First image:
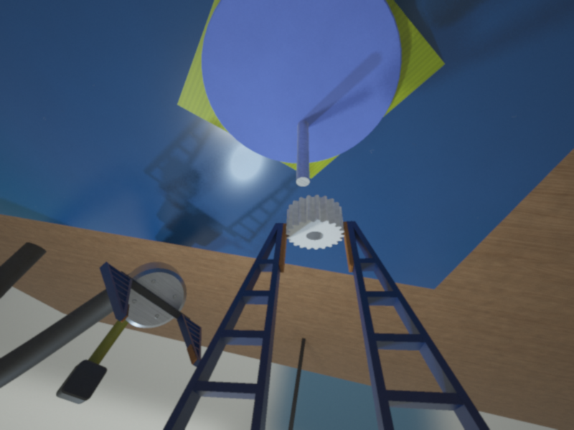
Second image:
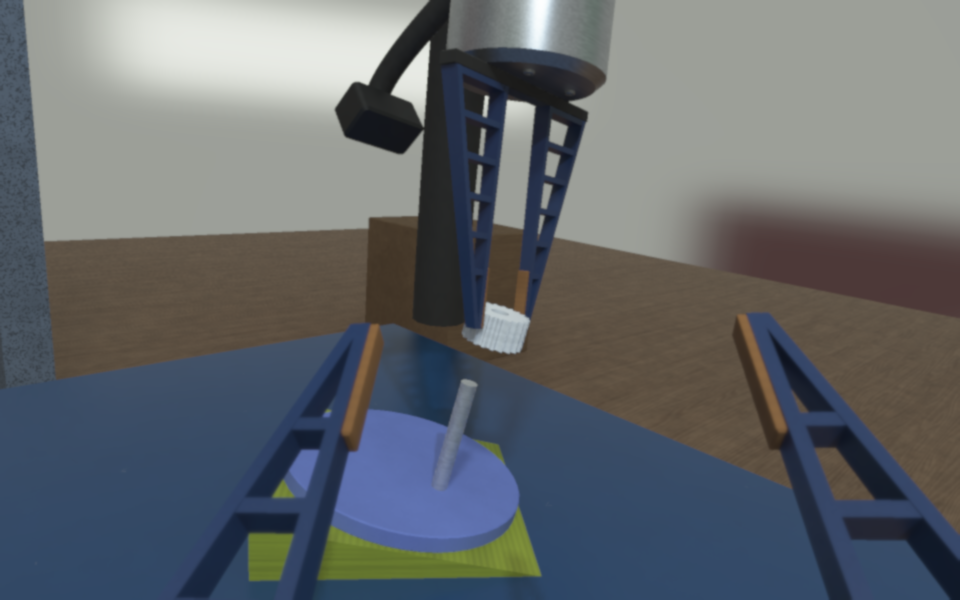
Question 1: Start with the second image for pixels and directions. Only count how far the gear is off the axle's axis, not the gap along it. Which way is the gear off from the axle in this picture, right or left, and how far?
Right, 4.6 mm

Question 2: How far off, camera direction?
4.4 mm too far from the camera.

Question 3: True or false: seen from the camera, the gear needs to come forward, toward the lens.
True
